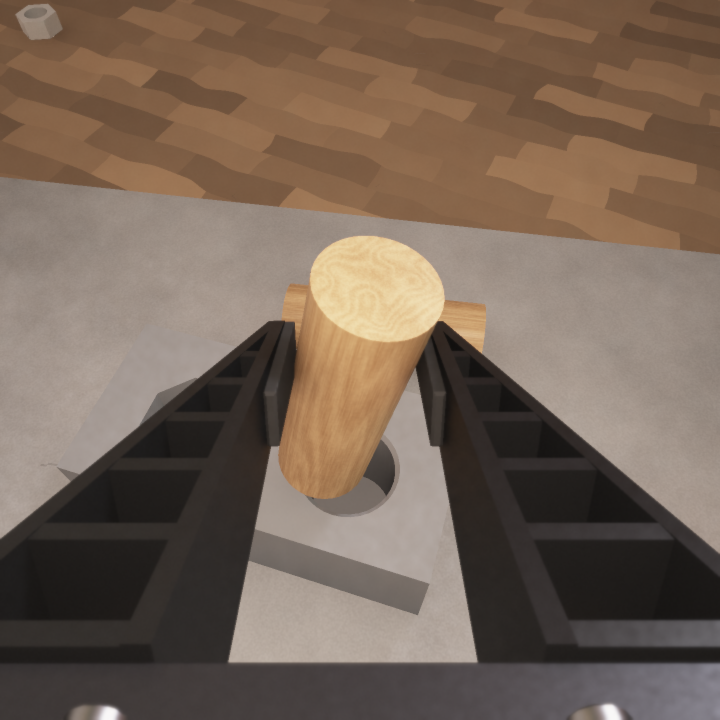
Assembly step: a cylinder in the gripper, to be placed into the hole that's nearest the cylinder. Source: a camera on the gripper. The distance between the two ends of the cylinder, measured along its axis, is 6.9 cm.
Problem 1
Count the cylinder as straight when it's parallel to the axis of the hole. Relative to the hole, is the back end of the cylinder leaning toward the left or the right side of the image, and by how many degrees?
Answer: Toward the right side, 11 degrees
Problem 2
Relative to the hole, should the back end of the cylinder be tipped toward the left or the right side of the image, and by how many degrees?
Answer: Toward the left side, 11 degrees
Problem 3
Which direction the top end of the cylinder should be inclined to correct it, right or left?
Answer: It should be inclined to the left.
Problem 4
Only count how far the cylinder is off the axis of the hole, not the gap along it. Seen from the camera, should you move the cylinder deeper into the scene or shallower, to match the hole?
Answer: Shallower
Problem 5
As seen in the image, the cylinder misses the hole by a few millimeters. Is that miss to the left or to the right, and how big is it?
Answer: To the left, 6.6 mm
